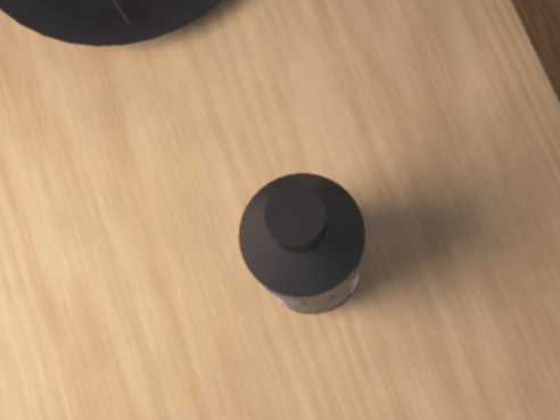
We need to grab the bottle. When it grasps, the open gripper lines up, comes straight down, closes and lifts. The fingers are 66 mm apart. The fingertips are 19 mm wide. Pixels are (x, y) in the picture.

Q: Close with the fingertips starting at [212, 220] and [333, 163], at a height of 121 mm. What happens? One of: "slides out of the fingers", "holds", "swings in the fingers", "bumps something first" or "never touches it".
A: slides out of the fingers
